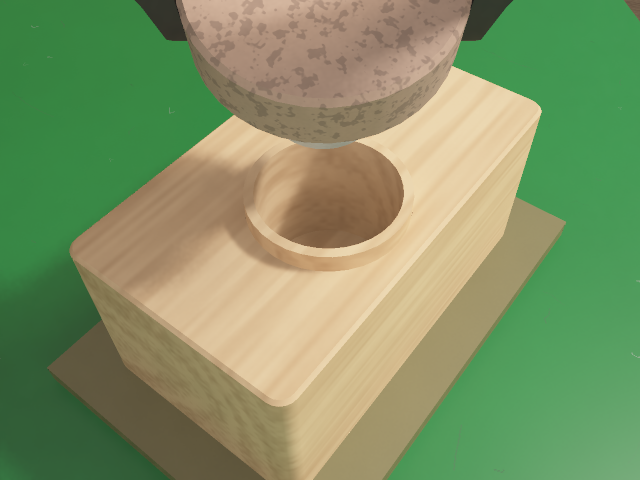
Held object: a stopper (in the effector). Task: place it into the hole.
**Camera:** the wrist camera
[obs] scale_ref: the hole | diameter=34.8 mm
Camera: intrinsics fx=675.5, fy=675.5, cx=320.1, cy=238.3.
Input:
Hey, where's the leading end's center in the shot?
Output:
x=323, y=94

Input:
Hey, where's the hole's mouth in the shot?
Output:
x=328, y=189

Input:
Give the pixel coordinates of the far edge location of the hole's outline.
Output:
x=327, y=137

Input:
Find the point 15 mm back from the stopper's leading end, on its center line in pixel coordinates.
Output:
x=323, y=52

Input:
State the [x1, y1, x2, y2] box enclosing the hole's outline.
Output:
[253, 137, 403, 248]

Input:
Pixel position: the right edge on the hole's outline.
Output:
x=403, y=188

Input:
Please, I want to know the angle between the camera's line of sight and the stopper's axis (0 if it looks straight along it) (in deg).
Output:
31

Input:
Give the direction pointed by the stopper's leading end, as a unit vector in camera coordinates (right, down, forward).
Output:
[0.00, 0.32, 0.95]

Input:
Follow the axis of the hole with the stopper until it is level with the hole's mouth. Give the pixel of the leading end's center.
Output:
x=324, y=172

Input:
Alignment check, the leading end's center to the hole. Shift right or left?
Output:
Right

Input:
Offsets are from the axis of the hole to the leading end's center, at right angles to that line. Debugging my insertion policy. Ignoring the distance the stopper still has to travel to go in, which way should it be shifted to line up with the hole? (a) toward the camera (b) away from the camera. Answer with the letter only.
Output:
a

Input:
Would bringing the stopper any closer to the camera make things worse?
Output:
No

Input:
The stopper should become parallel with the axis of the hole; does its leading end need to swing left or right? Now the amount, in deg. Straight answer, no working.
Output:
1° right

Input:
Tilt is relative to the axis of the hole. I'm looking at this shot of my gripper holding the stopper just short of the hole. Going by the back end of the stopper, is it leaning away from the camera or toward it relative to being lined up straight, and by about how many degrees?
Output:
Toward the camera, 20°

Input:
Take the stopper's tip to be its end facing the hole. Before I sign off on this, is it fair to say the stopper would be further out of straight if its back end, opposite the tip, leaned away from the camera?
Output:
No
